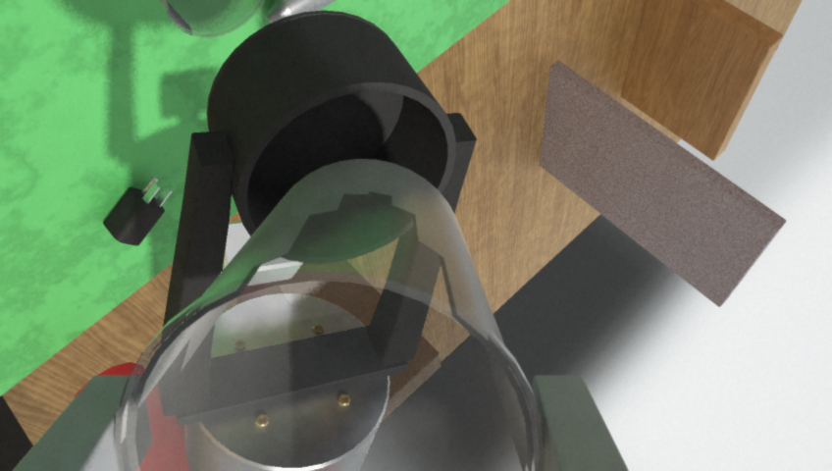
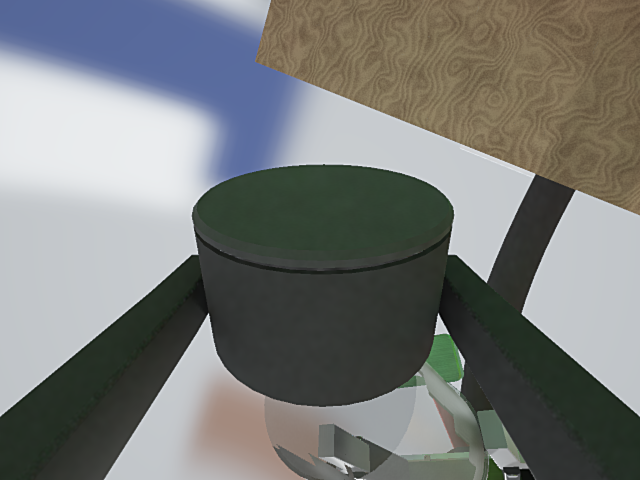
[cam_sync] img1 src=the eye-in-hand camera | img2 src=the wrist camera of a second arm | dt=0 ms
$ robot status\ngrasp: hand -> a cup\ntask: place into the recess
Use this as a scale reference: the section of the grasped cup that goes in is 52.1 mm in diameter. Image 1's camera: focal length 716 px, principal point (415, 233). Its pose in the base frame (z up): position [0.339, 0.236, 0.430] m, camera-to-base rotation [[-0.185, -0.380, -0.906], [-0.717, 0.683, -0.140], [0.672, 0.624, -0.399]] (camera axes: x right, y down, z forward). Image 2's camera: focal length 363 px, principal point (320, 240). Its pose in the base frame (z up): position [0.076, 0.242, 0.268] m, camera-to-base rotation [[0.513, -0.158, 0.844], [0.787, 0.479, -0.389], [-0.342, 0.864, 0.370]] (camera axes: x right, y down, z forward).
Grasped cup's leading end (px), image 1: (365, 253)
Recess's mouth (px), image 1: (352, 181)
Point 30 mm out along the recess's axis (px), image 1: (392, 255)
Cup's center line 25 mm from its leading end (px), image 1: (358, 296)
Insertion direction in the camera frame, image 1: [-0.39, -0.68, 0.62]
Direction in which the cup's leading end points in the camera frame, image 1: [0.00, -0.37, 0.93]
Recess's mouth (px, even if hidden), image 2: (323, 316)
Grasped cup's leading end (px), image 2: (334, 385)
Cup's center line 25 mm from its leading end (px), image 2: (363, 407)
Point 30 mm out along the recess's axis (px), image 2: (323, 387)
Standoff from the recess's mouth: 22.1 mm
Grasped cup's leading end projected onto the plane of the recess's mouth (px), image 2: (334, 329)
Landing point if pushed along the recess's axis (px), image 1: (338, 199)
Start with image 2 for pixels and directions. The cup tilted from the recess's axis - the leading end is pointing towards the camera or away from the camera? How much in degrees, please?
23° towards
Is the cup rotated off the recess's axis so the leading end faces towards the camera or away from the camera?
Towards
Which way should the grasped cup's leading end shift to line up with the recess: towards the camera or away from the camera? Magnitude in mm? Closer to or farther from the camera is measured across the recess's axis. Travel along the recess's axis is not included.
6.2 mm away
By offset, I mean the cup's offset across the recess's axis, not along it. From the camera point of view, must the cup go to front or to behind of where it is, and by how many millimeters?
To behind, 6.2 mm
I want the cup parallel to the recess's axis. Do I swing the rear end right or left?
Left
